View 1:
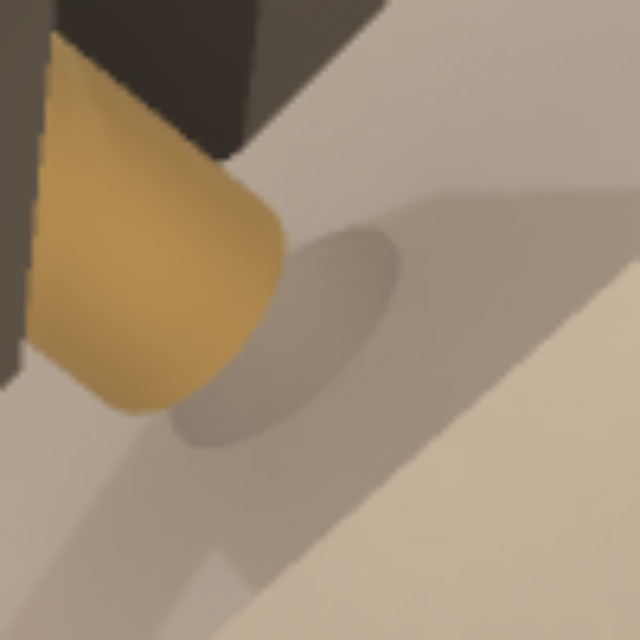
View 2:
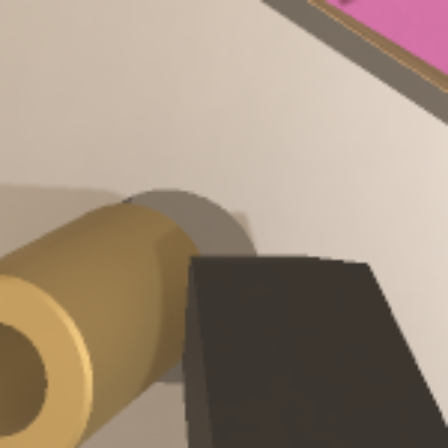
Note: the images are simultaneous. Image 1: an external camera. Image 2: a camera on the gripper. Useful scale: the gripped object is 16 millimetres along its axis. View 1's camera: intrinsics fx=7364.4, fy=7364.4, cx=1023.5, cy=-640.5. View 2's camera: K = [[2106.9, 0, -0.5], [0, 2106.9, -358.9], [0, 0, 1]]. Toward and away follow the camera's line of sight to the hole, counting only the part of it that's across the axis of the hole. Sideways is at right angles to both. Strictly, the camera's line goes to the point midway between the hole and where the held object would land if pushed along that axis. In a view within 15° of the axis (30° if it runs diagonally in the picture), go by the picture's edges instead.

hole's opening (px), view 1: (284, 336)
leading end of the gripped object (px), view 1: (188, 305)
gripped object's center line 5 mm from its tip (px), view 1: (69, 211)
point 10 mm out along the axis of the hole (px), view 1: (66, 104)
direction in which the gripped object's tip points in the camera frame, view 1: [0.61, 0.59, 0.53]
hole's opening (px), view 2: (169, 285)
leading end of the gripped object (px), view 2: (128, 289)
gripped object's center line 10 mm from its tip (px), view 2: (52, 340)
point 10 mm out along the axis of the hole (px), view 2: (140, 326)
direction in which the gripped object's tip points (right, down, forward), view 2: [0.35, 0.09, 0.93]
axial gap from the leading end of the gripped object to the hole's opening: 3.0 mm
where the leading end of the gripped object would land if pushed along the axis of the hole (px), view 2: (137, 278)
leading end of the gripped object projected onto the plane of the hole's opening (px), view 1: (254, 374)
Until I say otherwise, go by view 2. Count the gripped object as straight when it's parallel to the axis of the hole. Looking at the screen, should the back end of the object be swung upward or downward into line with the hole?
upward
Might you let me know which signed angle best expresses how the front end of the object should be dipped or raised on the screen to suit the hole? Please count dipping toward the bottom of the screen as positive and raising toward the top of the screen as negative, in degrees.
+2.2°
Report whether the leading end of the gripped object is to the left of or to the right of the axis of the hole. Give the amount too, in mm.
1.4 mm left
